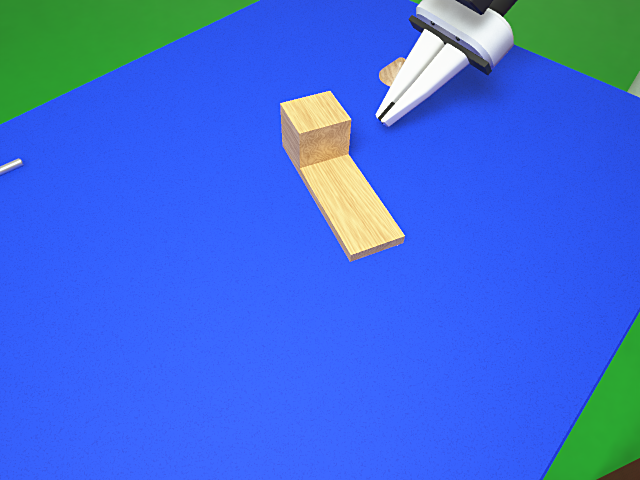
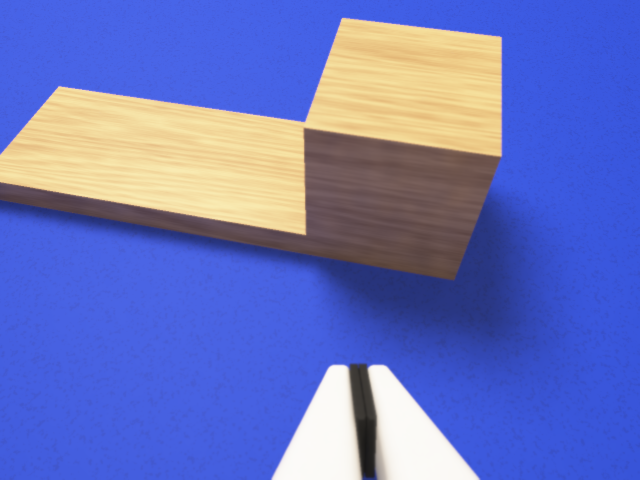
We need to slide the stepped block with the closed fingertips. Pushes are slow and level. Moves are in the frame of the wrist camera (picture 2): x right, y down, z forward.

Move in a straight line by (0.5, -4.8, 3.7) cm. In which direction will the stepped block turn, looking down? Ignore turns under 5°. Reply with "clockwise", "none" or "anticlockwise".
anticlockwise
